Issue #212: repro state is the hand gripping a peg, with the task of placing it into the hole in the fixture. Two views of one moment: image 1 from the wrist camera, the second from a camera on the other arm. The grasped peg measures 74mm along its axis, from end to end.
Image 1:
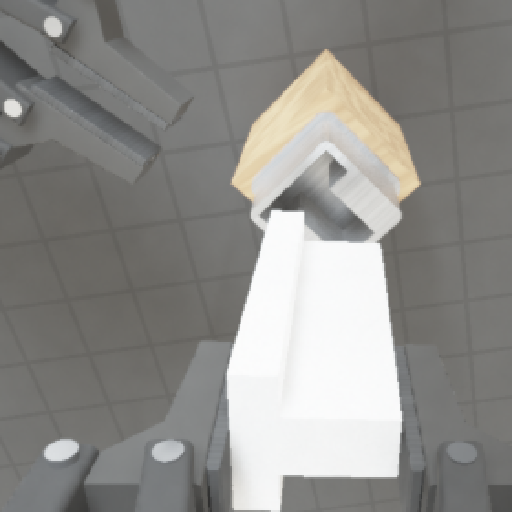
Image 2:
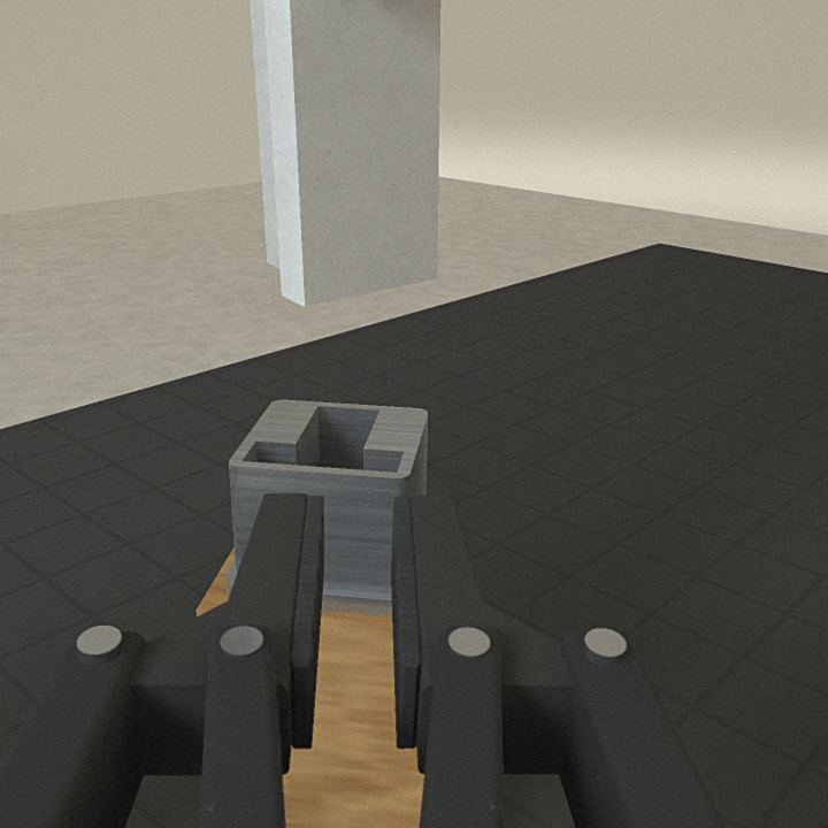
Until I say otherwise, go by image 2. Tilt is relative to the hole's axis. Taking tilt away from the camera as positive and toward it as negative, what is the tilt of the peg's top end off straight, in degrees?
-2°
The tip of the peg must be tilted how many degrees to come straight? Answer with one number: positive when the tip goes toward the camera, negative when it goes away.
+2°
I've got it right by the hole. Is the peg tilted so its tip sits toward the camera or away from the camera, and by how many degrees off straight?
Tip away from the camera, 2°
